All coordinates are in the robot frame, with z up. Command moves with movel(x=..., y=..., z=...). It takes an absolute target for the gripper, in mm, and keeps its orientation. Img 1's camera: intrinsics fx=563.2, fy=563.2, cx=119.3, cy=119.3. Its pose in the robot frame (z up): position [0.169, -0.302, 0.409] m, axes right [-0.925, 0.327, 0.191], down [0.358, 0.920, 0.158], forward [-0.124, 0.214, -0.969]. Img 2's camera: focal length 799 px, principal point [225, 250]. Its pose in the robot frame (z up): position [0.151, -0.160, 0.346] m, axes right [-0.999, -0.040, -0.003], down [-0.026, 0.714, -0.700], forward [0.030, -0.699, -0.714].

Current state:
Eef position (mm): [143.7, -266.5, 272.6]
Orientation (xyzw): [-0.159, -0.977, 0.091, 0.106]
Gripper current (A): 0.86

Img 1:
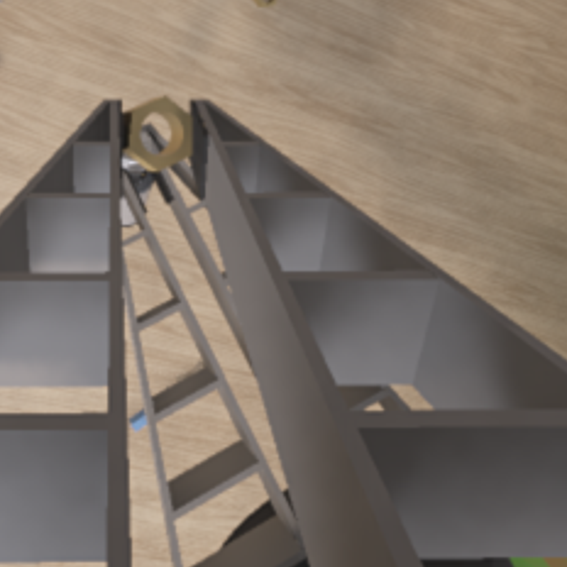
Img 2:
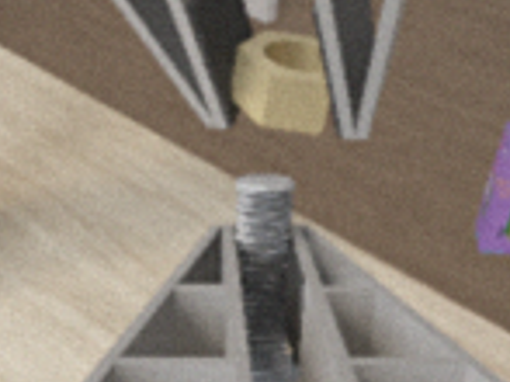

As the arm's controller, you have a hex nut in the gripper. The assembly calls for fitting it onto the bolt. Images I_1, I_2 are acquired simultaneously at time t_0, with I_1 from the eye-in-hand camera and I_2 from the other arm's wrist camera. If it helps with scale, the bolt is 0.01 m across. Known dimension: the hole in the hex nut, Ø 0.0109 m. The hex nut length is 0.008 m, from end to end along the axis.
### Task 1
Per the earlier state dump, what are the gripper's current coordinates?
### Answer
[143.7, -266.5, 272.6]
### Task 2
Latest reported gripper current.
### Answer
0.86 A
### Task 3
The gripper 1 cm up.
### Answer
movel(x=143.7, y=-266.5, z=282.6)
